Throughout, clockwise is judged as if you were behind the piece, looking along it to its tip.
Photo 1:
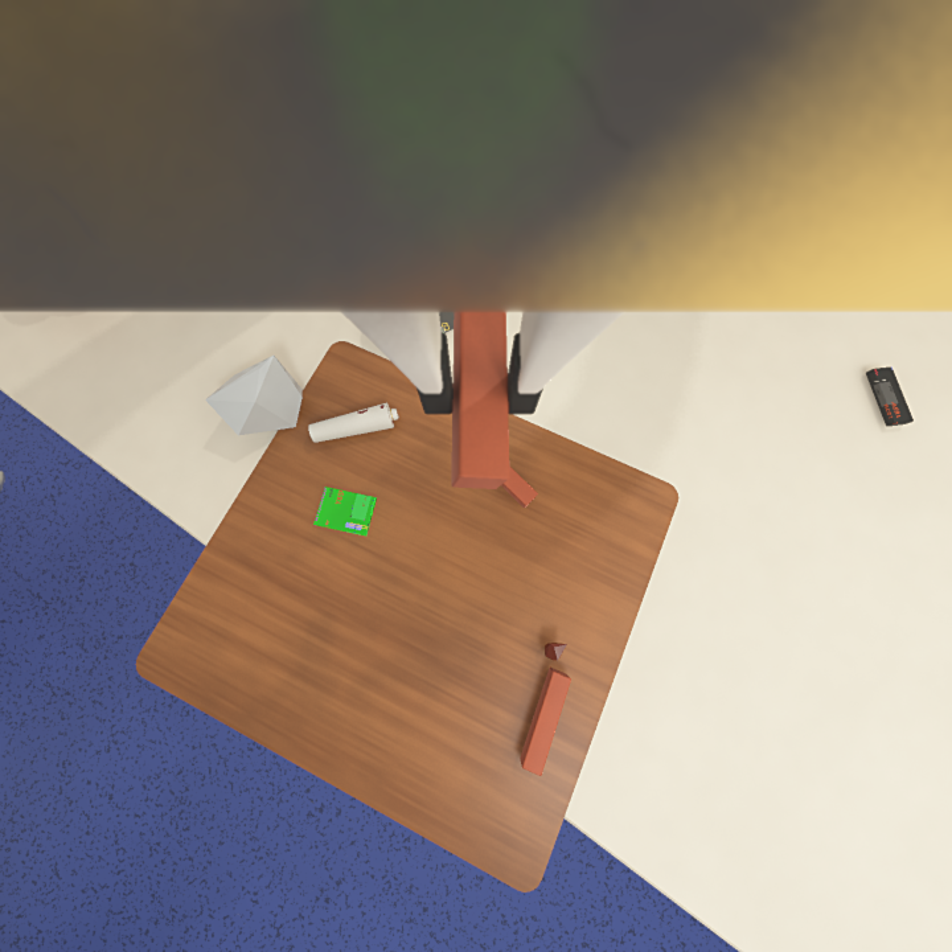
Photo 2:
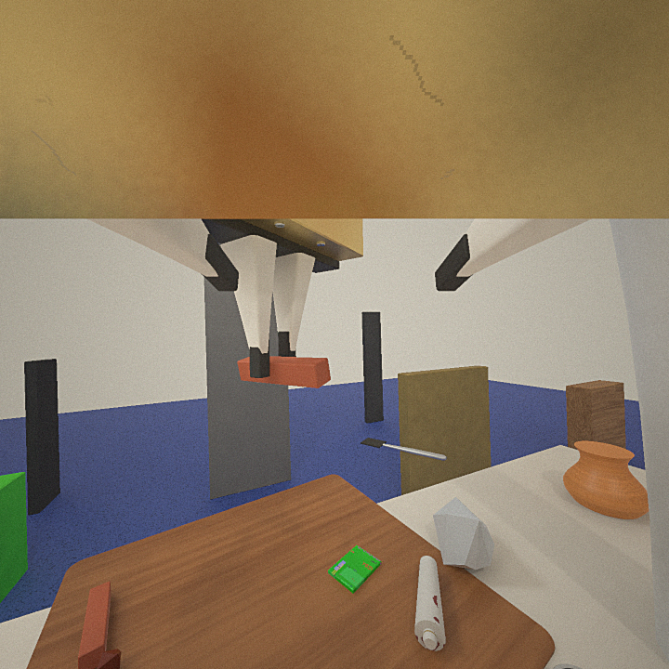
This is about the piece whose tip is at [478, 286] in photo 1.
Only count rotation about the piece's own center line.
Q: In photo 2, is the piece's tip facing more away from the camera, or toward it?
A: toward

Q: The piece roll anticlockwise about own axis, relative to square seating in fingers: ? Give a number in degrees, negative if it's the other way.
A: -12

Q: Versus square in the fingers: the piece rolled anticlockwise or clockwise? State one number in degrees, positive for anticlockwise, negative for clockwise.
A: -12
